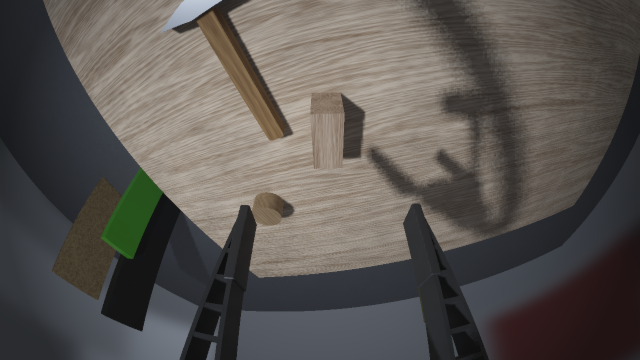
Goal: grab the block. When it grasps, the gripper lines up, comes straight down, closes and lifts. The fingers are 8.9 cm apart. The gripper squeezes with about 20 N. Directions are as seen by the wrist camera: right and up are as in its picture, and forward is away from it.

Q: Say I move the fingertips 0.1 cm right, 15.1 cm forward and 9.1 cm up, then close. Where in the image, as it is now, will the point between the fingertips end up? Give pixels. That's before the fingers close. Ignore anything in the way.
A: (326, 122)

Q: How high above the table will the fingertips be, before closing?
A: 1.0 cm

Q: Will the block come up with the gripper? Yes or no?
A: Yes

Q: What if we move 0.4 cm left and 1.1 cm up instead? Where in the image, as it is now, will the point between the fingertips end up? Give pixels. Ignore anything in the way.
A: (324, 196)

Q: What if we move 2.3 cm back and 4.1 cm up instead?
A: (333, 134)

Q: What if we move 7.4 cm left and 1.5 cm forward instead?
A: (219, 210)

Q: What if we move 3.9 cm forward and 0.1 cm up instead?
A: (328, 205)
